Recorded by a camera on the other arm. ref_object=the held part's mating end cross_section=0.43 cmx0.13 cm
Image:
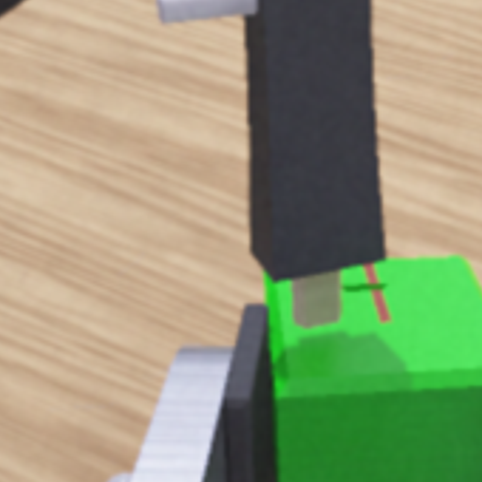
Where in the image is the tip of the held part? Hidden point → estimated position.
[320, 322]

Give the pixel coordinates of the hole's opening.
[363, 287]

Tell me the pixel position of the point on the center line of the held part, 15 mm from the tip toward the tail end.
[312, 149]

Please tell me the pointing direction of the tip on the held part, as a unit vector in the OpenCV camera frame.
[0.01, 0.89, 0.46]

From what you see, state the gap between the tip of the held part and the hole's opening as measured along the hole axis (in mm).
1

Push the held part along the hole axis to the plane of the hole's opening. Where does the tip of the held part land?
[320, 333]

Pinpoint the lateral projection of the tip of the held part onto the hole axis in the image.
[363, 276]

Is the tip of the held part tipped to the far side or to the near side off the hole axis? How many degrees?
4° to the far side

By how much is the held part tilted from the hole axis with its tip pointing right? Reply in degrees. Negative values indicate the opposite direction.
+1

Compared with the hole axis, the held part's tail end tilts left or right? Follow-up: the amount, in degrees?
1° left

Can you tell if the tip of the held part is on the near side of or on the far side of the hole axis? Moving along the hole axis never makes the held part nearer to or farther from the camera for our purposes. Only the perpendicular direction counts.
Near side

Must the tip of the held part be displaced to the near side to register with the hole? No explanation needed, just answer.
No
